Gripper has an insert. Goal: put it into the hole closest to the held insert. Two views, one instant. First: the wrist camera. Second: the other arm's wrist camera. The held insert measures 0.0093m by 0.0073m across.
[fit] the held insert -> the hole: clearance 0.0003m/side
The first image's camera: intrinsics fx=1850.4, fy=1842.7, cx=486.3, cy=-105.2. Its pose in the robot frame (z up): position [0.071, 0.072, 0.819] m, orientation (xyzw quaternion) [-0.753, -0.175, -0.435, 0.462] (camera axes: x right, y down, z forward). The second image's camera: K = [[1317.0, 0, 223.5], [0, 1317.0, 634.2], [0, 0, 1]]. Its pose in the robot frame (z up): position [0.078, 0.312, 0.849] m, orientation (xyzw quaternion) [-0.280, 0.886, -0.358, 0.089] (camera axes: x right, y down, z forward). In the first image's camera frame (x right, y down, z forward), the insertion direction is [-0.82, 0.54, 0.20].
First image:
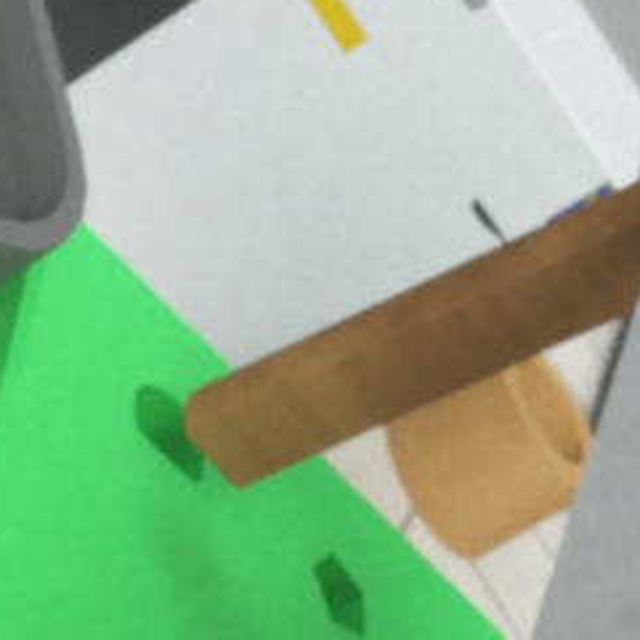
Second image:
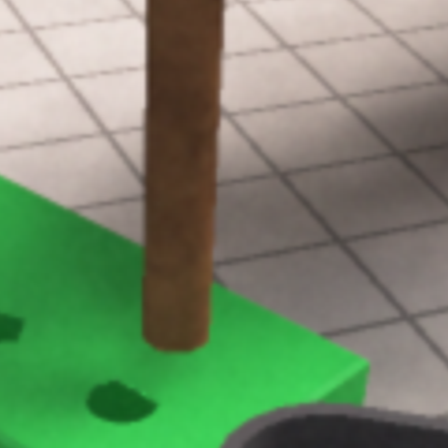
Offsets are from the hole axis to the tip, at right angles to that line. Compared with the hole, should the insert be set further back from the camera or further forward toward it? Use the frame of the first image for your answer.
Further back
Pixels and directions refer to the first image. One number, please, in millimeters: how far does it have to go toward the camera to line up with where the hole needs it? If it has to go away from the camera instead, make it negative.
-8 mm
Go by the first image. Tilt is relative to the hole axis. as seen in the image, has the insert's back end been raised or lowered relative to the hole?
it's been lowered.
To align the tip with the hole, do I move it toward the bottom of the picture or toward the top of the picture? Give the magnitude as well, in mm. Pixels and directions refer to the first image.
Up, 2 mm
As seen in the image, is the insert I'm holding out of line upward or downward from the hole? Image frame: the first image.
downward
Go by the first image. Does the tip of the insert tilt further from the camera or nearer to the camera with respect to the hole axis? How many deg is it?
Further, 2°
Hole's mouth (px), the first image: [170, 434]
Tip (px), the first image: [210, 442]
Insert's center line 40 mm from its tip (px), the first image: [621, 252]
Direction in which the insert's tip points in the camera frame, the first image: [-0.86, 0.45, 0.25]
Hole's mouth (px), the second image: [122, 400]
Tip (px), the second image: [175, 339]
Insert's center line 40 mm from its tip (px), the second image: [184, 35]
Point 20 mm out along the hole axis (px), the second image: [120, 274]
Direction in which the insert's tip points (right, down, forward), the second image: [-0.05, 0.76, 0.65]
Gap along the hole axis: 7 mm
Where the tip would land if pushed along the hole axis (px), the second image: [174, 382]
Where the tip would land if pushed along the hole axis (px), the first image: [144, 483]
